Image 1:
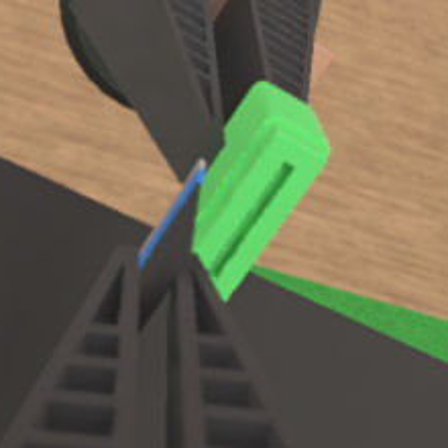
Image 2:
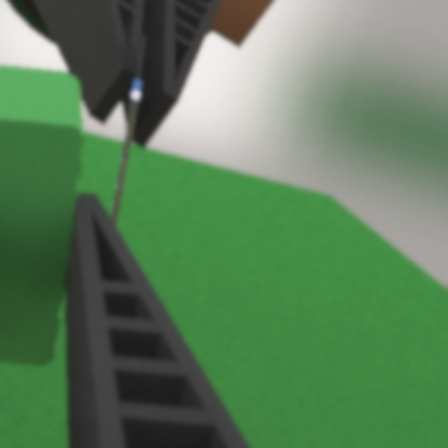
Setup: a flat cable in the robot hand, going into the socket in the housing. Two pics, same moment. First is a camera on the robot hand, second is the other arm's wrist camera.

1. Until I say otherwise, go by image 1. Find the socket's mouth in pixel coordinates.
(249, 222)

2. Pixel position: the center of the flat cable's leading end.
(165, 217)

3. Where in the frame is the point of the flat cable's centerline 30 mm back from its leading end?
(149, 299)

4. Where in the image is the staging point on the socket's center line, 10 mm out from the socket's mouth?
(256, 247)

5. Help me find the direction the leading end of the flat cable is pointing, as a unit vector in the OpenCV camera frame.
[0.13, -0.35, 0.93]

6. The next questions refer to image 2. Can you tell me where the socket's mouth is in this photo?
(20, 171)

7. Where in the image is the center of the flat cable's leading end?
(122, 171)

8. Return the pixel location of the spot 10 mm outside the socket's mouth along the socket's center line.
(21, 144)

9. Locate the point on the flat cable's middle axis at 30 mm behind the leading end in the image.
(131, 111)

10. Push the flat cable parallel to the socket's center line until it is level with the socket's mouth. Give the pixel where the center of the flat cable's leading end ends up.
(126, 199)

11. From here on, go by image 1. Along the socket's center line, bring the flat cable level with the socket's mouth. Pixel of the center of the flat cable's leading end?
(162, 192)

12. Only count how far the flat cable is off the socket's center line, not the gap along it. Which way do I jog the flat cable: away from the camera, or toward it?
away

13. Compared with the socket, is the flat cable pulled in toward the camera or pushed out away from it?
Pulled in

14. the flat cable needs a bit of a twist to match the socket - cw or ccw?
cw

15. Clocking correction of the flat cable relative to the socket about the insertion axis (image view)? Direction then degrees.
CW 2 deg

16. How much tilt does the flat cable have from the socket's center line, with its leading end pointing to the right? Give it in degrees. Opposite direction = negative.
+8

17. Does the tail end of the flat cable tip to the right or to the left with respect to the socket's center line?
Left

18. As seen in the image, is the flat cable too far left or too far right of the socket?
Too far left

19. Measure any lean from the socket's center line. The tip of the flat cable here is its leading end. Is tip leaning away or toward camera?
away

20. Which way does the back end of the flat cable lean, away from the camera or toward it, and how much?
Toward the camera, 3 degrees.

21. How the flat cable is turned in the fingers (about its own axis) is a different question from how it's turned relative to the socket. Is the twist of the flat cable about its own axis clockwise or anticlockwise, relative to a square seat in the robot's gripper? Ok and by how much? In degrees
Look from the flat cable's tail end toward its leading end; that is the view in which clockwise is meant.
Clockwise, 24 deg
